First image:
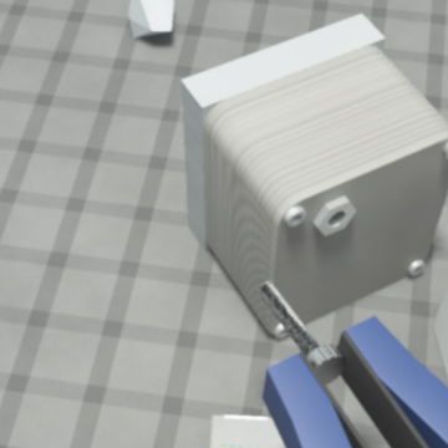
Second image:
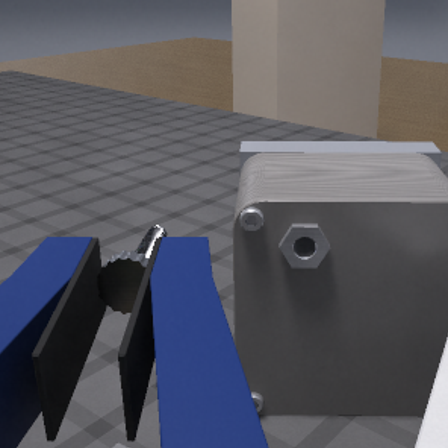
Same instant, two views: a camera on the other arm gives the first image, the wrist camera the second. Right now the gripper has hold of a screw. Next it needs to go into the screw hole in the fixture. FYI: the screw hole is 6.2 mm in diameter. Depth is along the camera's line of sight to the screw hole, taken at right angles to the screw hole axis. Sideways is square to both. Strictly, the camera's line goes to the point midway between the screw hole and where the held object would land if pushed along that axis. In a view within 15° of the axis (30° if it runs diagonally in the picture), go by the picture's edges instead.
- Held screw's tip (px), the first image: (265, 287)
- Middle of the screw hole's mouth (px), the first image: (337, 219)
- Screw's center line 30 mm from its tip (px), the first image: (321, 364)
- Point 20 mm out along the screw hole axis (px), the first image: (373, 264)
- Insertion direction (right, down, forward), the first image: [-0.49, -0.76, 0.43]
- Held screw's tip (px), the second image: (157, 234)
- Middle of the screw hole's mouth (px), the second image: (304, 247)
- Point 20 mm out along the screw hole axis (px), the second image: (308, 281)
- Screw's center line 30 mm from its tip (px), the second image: (129, 280)
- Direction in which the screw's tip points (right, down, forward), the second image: [0.04, -0.26, 0.96]
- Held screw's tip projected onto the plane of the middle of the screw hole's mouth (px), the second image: (169, 206)
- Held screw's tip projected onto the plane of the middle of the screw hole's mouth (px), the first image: (231, 239)

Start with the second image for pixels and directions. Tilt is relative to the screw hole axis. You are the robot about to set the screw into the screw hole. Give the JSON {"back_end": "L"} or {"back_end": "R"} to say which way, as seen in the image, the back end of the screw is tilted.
{"back_end": "L"}

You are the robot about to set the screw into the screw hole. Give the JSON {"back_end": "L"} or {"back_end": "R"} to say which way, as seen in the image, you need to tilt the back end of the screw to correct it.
{"back_end": "R"}

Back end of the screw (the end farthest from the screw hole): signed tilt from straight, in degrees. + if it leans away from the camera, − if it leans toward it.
-5°

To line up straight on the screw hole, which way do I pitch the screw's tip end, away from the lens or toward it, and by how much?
Toward the lens, 5°

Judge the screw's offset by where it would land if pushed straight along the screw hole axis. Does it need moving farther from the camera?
Yes.

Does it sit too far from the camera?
No.

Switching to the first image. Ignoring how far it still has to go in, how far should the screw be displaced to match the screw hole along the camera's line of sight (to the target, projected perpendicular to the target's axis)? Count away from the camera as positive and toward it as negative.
+27.1 mm

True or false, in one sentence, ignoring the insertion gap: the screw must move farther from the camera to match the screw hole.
True, it must move farther from the camera.
